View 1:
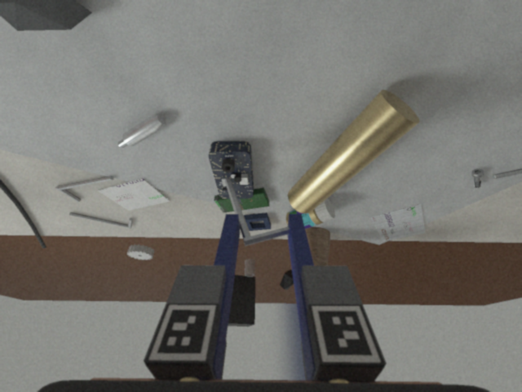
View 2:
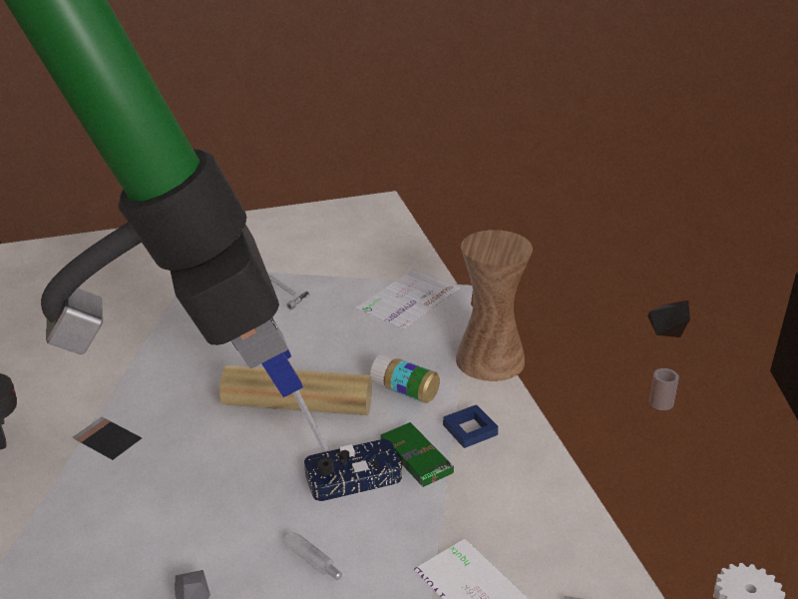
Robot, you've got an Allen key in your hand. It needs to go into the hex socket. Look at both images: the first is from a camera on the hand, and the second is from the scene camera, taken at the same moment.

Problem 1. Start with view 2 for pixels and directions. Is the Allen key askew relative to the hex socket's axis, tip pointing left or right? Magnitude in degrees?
Right, 21 deg

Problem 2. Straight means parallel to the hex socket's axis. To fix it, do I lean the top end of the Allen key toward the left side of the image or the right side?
Right side

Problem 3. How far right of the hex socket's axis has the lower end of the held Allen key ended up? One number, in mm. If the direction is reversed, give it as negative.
1

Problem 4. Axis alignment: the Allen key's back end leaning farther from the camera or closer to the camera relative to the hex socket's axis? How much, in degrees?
Farther, 14 deg

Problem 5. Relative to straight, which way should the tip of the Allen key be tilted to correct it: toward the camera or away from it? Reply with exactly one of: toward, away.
away

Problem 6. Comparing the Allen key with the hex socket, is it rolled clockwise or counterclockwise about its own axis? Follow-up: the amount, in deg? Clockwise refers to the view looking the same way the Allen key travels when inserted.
Hard to tell from this view: probably between 22 deg clockwise and 19 deg counterclockwise. A closer look or another angle would help.
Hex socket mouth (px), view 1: (227, 168)
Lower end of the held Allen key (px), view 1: (227, 179)
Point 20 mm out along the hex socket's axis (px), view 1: (225, 188)
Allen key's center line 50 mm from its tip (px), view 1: (241, 221)
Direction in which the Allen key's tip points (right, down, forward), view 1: [-0.29, -0.55, 0.78]
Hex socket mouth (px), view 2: (325, 463)
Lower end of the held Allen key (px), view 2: (325, 449)
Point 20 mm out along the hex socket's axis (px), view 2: (323, 440)
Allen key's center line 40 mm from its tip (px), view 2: (300, 400)
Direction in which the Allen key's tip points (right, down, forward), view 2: [0.39, 0.86, 0.33]
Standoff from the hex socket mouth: 11 mm
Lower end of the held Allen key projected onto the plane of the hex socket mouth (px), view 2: (326, 462)
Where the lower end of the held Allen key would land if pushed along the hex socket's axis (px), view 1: (228, 169)

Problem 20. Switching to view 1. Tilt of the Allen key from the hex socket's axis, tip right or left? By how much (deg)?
Left, 13 deg

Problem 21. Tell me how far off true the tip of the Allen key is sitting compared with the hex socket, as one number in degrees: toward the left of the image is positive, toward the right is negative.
13°
